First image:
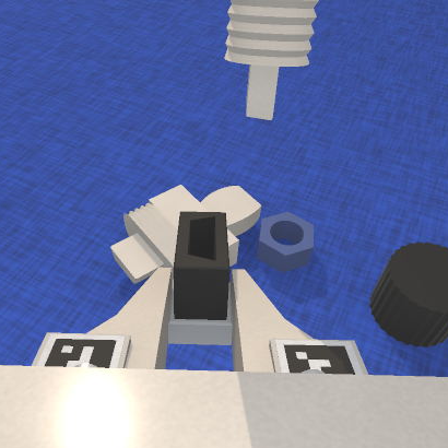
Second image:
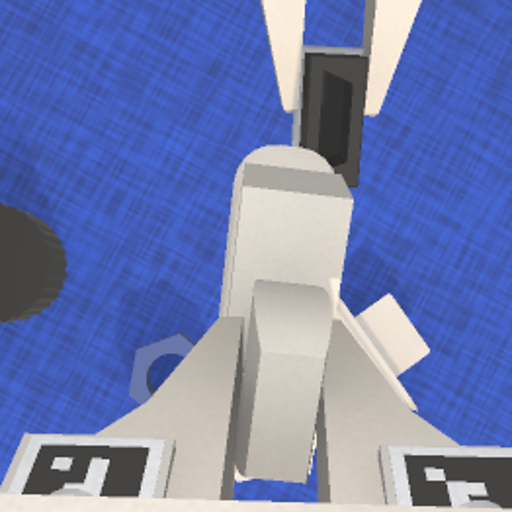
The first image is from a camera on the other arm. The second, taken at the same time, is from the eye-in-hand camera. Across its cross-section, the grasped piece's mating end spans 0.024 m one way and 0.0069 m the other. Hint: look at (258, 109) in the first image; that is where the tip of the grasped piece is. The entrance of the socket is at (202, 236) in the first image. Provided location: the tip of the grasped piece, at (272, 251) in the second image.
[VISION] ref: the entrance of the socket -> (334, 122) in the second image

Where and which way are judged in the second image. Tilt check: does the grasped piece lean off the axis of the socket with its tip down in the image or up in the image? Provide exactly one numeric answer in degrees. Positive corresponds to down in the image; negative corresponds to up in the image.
-1
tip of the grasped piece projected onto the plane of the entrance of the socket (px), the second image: (267, 222)

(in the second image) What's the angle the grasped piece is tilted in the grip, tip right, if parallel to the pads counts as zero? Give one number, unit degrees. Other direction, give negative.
-2

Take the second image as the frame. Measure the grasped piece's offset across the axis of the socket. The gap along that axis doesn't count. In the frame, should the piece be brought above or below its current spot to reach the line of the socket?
Above

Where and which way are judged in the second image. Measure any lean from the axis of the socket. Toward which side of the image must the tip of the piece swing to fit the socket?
Left
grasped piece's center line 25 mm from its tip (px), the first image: (268, 9)
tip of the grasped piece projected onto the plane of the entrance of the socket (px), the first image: (250, 198)

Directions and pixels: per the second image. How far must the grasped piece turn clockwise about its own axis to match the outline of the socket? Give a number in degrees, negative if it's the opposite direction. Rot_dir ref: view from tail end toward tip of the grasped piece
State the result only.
-4

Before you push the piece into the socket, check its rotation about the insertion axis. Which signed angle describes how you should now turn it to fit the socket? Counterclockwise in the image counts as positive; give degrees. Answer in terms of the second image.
+4°
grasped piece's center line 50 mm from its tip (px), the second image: (278, 340)

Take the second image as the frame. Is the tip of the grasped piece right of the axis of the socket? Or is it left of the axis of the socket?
left

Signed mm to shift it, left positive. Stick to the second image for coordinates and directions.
-16 mm
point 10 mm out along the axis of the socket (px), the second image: (340, 128)

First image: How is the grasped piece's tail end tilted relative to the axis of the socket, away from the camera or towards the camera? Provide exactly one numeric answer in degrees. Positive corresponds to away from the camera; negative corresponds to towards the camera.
1

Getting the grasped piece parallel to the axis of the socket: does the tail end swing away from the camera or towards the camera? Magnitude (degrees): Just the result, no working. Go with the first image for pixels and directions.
towards, 1°

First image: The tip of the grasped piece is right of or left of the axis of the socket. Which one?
right

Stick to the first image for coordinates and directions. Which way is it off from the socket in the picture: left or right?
Right
